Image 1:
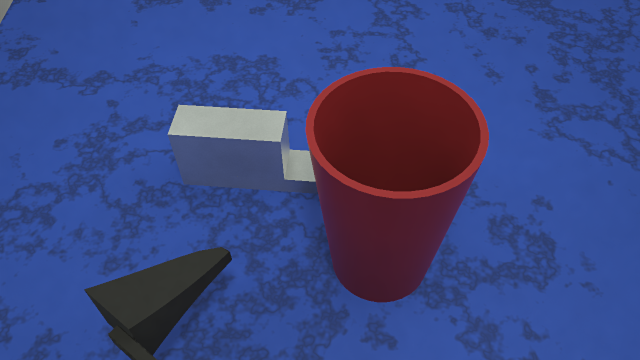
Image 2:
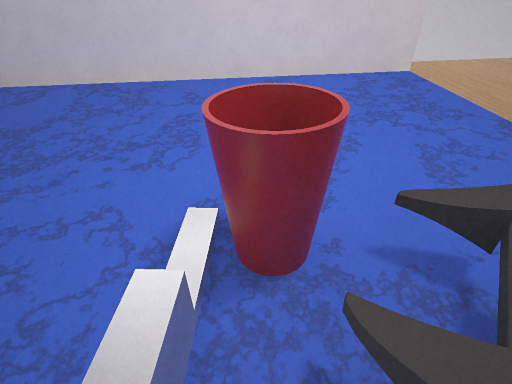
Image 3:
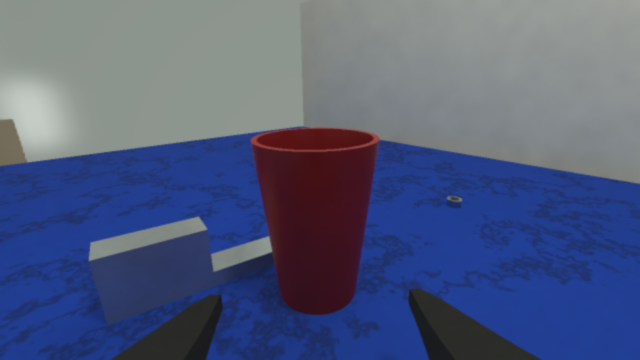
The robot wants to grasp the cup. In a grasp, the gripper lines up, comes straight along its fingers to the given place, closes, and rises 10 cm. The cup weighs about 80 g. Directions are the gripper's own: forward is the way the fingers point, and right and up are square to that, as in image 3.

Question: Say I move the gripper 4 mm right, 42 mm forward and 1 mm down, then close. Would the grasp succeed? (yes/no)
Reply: no
